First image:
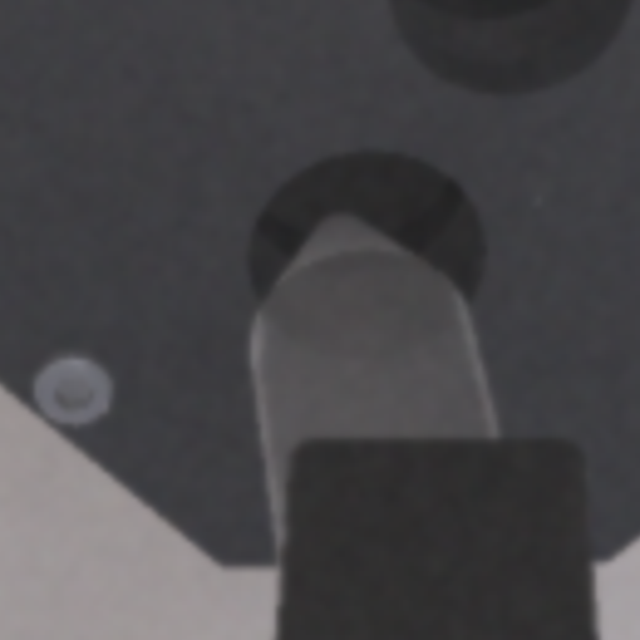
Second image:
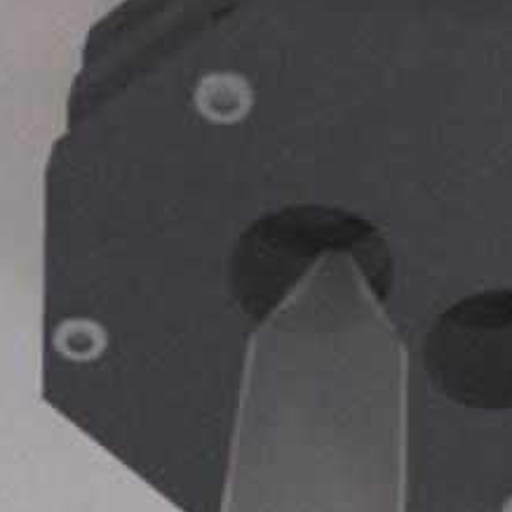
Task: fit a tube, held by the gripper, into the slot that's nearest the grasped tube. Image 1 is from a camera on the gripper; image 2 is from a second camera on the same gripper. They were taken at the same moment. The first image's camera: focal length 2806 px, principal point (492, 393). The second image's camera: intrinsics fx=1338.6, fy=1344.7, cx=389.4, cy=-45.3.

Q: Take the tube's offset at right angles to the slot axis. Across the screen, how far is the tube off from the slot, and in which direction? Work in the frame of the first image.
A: 2 mm to the left
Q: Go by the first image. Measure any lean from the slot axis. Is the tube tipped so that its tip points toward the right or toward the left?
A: Its tip points toward the left.
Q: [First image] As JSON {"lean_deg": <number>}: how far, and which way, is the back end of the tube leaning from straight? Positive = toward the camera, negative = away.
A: {"lean_deg": -4}
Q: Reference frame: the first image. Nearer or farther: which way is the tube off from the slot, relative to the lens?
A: Nearer
